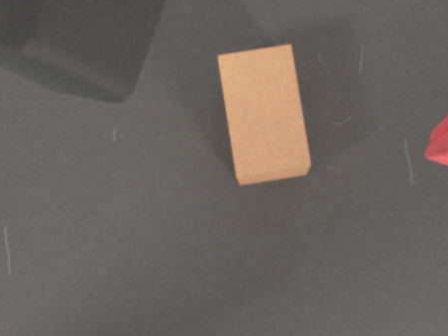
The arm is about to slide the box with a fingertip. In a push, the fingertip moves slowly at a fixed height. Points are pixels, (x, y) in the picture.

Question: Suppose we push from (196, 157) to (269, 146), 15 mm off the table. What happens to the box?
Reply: It slides, and turns counterclockwise by about 35° (seen from above).
